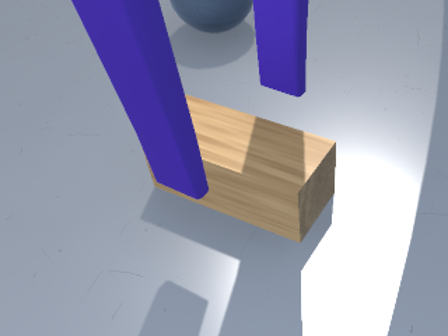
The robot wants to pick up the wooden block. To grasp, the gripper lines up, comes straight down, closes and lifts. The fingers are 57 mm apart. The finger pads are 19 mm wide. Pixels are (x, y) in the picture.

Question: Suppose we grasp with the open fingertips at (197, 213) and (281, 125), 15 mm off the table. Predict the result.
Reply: It's held firmly, and lifts cleanly.
